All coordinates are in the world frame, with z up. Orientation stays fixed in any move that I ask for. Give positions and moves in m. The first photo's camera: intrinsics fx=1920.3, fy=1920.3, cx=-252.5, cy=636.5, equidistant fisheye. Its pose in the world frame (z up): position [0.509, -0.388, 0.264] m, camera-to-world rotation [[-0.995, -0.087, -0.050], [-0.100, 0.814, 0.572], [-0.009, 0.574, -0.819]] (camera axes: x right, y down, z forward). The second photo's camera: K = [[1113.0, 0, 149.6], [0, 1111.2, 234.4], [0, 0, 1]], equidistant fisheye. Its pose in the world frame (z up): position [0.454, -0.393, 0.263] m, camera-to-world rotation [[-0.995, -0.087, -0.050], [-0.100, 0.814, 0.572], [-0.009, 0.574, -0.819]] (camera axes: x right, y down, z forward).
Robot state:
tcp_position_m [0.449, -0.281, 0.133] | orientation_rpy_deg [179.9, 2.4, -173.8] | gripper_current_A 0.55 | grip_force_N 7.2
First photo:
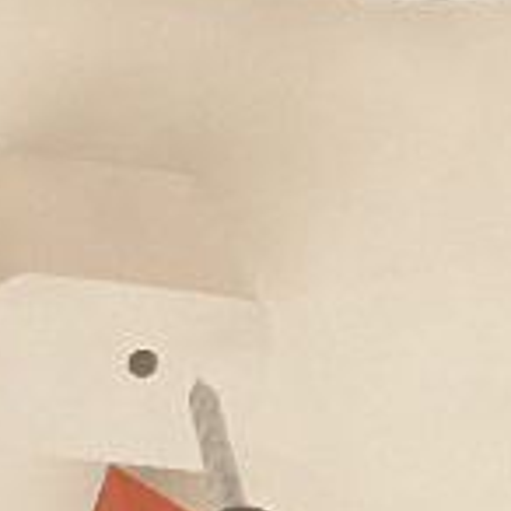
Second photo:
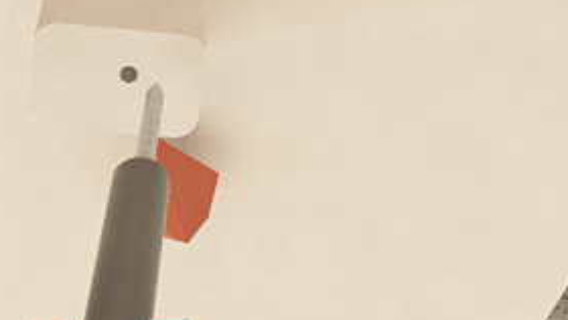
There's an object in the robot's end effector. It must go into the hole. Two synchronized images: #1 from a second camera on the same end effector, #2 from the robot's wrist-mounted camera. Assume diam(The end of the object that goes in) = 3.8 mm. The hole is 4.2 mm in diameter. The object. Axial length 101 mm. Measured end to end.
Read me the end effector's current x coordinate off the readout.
0.449 m

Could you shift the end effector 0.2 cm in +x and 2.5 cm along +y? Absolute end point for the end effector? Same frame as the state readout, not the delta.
[0.451, -0.256, 0.133]

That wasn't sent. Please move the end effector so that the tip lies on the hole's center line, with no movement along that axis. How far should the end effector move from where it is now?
[0.006, 0.001, 0.000]
